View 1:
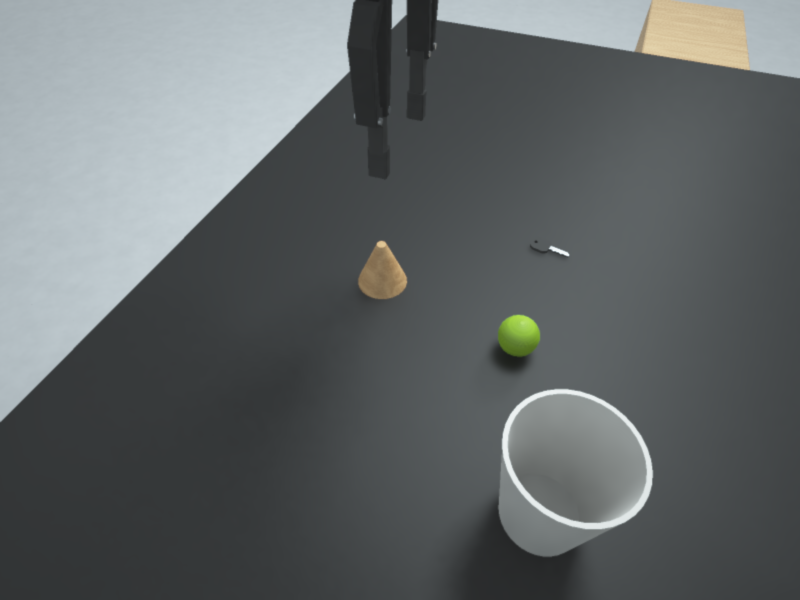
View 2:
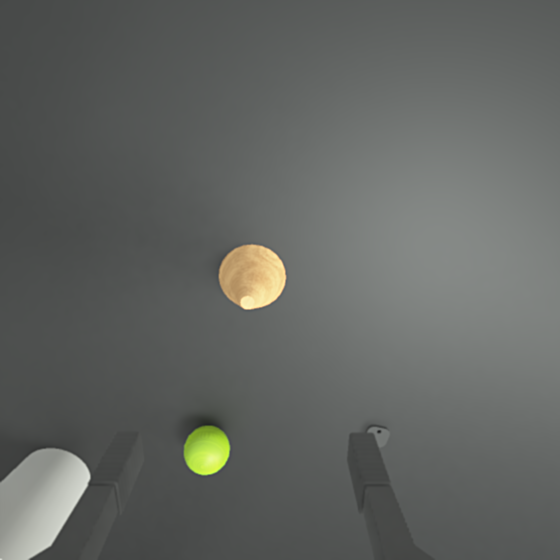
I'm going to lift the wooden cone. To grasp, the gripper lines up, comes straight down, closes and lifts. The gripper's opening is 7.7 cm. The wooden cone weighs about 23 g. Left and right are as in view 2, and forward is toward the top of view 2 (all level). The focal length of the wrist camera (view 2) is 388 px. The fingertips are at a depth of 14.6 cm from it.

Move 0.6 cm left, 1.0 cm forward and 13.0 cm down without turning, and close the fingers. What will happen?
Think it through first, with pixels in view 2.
Open fingertips: [193, 295] and [306, 296]
Their height above the table: 2.8 cm
Way in: clear.
The fingers overlap it by 2.3 cm from their tips.
Width at the pads: 2.6 cm
Once gripped, the pads press on it about 20° from head-on.
Weight: about 23 g
Center of mass: [251, 283], 0.4 cm horizontally from the middle of where it's gripped
The pads can hold that.
Answer: It's held firmly, and lifts cleanly.
